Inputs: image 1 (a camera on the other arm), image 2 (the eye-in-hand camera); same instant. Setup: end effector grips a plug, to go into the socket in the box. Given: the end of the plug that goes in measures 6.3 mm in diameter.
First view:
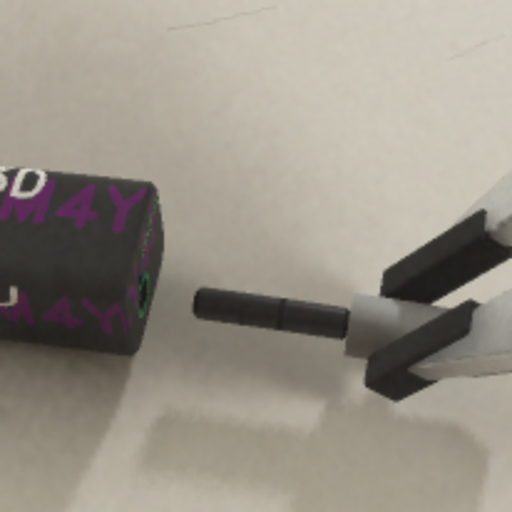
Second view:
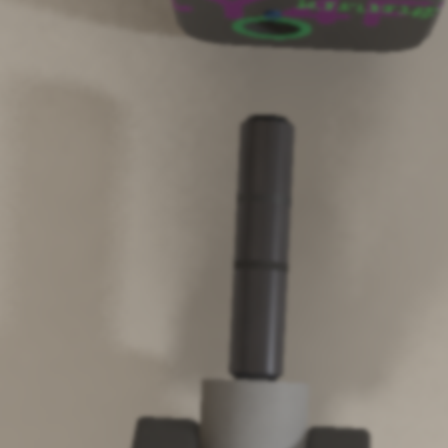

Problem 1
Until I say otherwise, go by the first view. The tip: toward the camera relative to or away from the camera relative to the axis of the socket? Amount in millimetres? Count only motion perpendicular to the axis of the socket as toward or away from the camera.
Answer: Away, 0.1 mm

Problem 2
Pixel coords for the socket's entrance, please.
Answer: (143, 295)

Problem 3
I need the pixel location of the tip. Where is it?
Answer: (195, 302)

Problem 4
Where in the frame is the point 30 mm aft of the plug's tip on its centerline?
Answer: (349, 324)

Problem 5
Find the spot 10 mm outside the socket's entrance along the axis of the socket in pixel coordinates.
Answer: (194, 302)

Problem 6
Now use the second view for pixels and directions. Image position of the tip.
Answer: (267, 117)

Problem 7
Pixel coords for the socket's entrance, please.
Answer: (271, 27)

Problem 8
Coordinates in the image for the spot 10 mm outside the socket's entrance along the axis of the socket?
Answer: (267, 116)

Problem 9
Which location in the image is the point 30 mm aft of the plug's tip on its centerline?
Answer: (255, 381)

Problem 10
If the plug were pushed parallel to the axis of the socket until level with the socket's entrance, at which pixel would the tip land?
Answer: (272, 28)

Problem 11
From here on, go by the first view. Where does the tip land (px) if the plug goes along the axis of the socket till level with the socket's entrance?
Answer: (143, 295)
